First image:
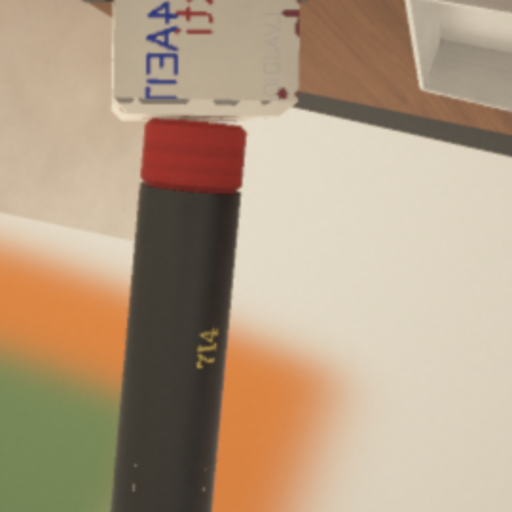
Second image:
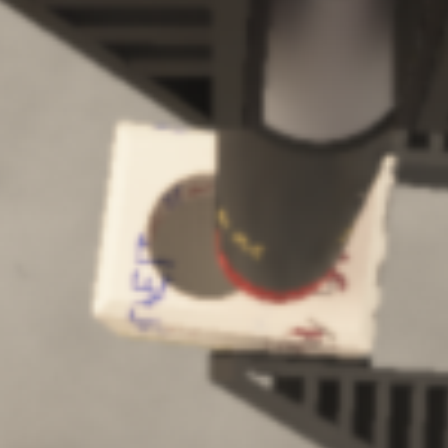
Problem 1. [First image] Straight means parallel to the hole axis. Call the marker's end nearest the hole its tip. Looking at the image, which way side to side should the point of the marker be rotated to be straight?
Left
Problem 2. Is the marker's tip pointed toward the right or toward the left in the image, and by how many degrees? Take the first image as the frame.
Toward the right, 4.2°
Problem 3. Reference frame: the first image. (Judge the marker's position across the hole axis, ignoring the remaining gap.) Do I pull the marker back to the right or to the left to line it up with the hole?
left
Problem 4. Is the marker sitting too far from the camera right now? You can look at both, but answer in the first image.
No
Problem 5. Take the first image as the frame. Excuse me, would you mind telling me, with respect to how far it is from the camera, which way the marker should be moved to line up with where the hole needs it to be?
Farther from the camera
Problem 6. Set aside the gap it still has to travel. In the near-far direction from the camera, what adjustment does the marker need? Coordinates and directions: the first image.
Move it farther from the camera.
